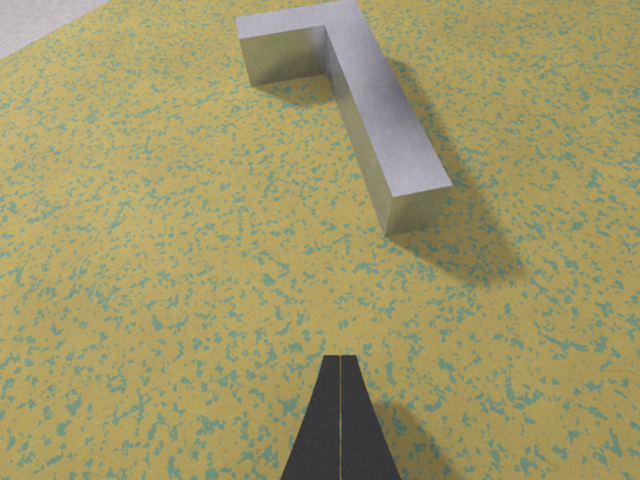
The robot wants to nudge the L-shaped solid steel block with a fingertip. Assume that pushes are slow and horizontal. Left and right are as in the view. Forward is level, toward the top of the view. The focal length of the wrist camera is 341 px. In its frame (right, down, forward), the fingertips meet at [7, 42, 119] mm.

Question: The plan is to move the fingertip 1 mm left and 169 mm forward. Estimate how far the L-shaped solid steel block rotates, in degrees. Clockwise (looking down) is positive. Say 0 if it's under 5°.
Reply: 0

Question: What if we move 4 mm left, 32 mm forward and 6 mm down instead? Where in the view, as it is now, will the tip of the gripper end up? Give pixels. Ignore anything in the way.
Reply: [327, 284]

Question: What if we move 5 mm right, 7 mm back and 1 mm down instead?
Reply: [354, 384]

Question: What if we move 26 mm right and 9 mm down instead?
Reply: [411, 365]

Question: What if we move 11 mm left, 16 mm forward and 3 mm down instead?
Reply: [310, 319]
